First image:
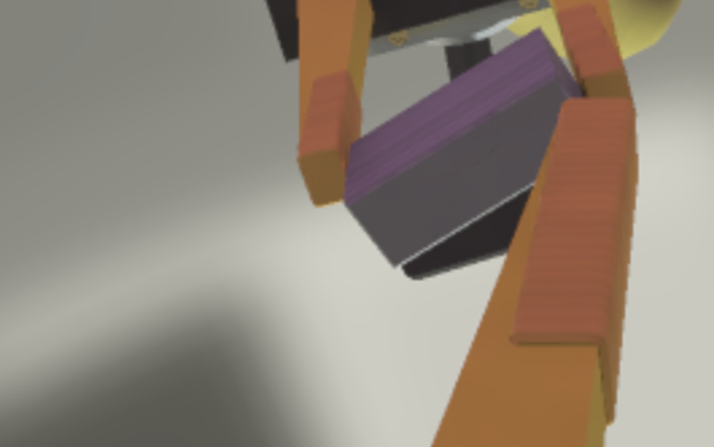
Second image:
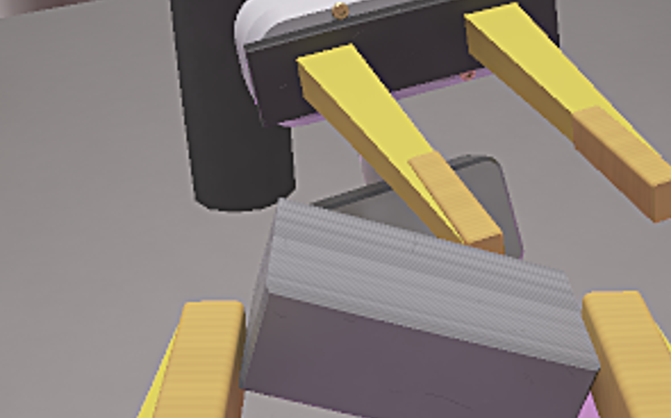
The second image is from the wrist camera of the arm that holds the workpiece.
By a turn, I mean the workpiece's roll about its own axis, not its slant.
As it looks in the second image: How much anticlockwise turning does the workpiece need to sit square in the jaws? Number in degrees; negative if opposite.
17
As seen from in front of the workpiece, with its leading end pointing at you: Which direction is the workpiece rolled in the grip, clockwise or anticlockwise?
Anticlockwise
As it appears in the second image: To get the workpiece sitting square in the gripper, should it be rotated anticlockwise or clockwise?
Anticlockwise
